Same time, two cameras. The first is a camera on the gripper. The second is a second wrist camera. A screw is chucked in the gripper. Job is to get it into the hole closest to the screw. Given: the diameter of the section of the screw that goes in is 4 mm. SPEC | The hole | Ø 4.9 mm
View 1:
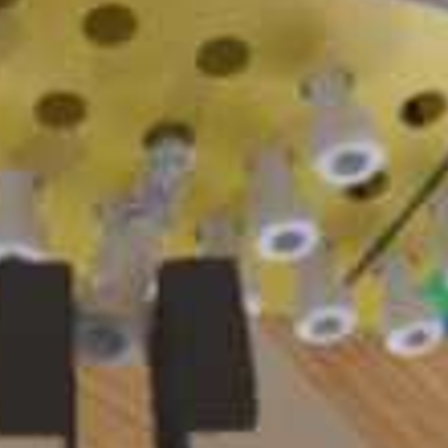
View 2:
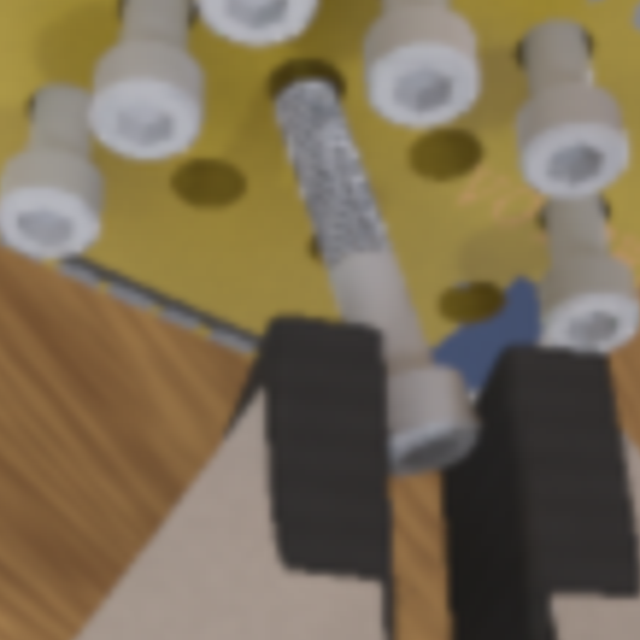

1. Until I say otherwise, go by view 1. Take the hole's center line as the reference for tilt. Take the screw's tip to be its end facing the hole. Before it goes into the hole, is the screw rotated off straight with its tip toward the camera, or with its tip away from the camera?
It's rotated with its tip away from the camera.
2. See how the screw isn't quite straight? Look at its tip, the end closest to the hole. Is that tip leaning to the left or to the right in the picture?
Right
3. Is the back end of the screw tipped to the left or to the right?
left
